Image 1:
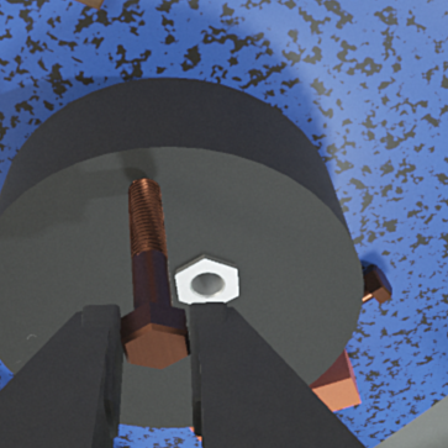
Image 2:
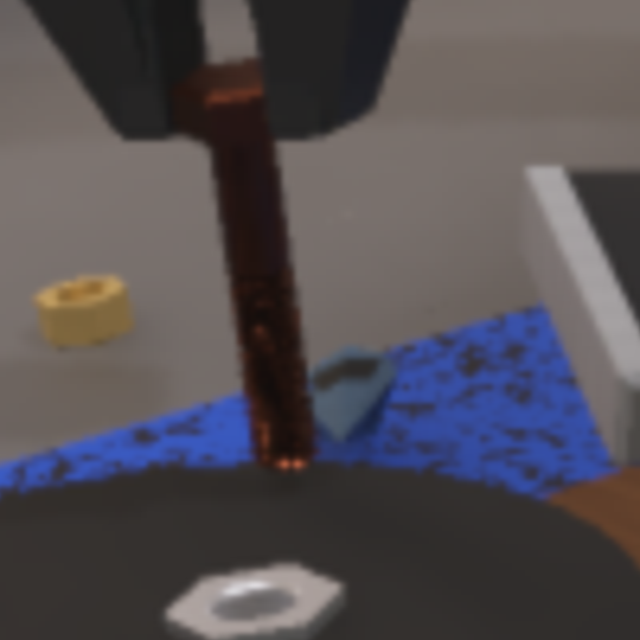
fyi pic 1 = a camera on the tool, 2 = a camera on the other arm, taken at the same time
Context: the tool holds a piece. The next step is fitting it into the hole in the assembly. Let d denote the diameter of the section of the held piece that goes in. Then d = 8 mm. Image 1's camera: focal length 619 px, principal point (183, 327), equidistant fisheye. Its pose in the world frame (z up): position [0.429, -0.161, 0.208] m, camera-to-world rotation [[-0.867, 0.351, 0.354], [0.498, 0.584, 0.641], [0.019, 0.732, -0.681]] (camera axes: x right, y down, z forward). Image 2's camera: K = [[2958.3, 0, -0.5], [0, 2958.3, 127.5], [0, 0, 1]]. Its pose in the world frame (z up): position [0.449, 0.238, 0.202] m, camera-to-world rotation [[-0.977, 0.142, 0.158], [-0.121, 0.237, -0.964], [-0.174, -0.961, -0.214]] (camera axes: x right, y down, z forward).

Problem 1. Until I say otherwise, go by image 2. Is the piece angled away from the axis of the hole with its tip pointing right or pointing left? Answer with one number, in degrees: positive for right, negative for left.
-1

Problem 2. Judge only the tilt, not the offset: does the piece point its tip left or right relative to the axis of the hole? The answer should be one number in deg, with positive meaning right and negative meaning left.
-1

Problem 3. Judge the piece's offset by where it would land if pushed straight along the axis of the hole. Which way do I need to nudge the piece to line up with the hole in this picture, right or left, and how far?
Left, 6.2 mm

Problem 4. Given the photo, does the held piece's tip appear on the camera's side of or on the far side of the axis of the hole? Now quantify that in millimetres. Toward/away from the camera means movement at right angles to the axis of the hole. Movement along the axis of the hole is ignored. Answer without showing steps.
Far side, 36.7 mm

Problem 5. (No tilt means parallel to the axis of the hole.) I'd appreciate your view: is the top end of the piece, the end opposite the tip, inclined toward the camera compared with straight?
Yes

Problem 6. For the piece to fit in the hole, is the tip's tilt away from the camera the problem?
Yes

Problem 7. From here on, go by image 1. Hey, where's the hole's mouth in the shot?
(207, 285)

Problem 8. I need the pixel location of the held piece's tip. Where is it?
(144, 190)

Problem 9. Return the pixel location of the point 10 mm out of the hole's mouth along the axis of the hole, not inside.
(209, 311)

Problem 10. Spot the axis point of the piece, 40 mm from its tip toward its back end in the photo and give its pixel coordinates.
(154, 319)

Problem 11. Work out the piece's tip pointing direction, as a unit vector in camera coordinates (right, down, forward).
[-0.09, -0.78, 0.62]

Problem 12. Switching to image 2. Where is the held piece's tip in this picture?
(286, 456)

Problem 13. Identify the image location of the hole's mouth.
(253, 600)

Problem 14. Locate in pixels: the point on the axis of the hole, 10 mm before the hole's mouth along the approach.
(238, 512)

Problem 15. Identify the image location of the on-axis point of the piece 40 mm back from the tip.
(241, 137)

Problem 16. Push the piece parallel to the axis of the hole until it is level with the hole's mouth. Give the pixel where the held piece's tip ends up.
(289, 474)

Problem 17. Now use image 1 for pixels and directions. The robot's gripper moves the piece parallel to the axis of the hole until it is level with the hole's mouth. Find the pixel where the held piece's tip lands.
(144, 184)

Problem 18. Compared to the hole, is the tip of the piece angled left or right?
Left.
